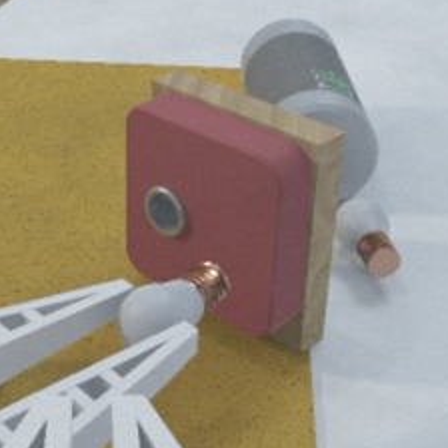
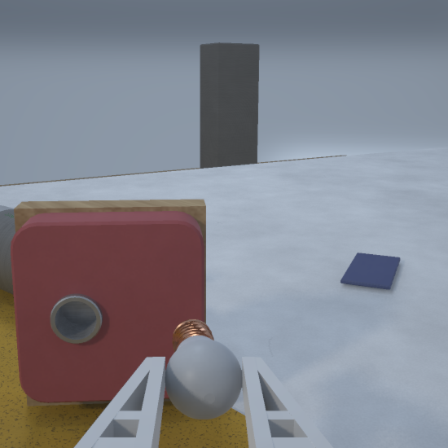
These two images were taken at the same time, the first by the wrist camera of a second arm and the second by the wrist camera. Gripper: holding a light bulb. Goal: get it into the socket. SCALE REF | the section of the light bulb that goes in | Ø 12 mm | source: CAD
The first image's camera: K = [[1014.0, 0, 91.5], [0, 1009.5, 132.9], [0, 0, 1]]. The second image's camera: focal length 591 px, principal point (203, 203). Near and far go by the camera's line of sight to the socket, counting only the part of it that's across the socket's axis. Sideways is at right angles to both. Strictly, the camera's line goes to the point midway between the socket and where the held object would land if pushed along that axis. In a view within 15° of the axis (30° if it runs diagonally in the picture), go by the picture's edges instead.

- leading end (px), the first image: (212, 280)
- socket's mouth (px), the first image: (163, 212)
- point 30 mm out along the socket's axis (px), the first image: (92, 249)
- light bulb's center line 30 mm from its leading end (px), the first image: (142, 331)
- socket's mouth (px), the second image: (75, 320)
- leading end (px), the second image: (191, 337)
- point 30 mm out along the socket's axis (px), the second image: (59, 364)
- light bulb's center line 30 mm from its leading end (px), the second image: (206, 389)
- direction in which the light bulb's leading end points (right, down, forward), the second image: [-0.14, -0.21, 0.97]
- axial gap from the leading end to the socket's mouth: 0.019 m
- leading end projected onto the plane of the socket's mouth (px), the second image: (189, 312)
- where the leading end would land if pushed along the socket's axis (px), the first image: (256, 254)
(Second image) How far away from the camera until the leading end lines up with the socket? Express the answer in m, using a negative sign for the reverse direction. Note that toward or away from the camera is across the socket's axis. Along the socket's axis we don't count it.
0.007
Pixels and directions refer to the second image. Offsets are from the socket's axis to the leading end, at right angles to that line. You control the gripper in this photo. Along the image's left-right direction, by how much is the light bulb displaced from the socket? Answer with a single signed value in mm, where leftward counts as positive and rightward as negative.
-36 mm
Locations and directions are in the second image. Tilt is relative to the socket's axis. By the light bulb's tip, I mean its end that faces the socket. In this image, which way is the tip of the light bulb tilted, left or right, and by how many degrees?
Left, 4 degrees
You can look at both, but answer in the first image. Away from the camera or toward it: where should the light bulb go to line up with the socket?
Away from it
